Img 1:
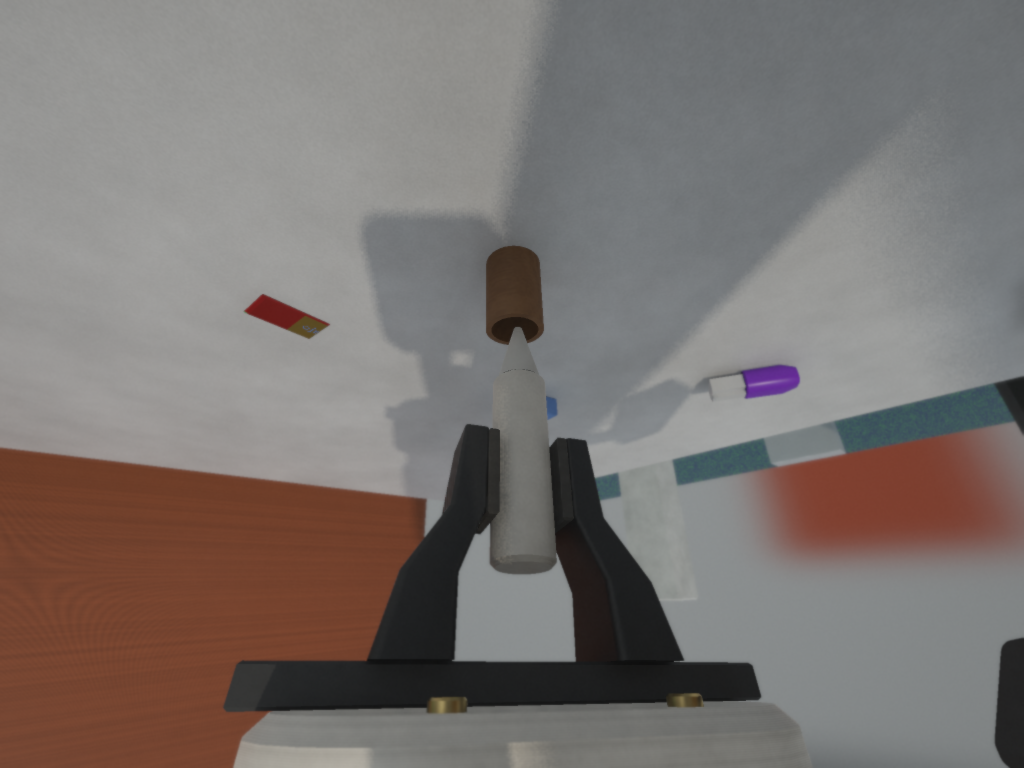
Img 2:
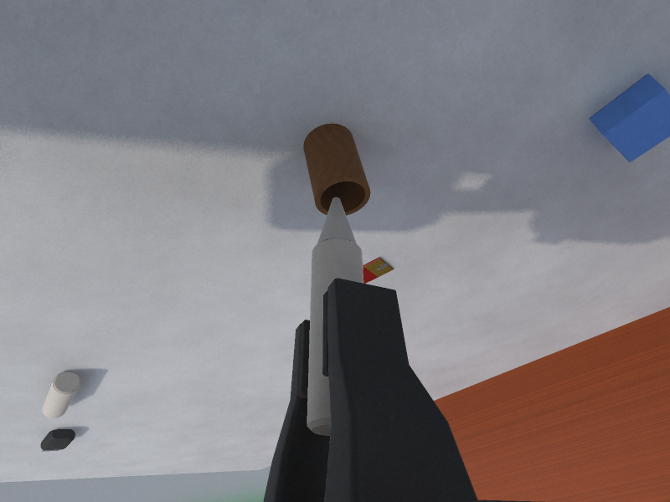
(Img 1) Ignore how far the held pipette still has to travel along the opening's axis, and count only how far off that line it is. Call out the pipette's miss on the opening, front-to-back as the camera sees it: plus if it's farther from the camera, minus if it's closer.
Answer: -2.3 mm

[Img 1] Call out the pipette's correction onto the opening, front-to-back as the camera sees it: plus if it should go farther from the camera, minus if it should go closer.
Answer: +2.3 mm

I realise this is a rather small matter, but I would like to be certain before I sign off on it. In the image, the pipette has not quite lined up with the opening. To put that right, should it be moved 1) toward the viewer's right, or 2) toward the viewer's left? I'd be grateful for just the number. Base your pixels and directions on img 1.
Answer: 2

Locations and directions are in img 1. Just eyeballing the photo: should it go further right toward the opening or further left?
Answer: It should go further left.

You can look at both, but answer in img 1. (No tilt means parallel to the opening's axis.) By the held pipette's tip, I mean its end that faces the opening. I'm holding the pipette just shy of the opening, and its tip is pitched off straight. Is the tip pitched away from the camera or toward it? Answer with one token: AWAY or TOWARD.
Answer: AWAY

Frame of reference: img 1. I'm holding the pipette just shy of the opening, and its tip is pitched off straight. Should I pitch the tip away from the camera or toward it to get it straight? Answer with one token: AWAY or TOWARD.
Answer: TOWARD

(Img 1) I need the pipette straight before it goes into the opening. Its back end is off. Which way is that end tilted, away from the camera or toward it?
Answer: Toward the camera.
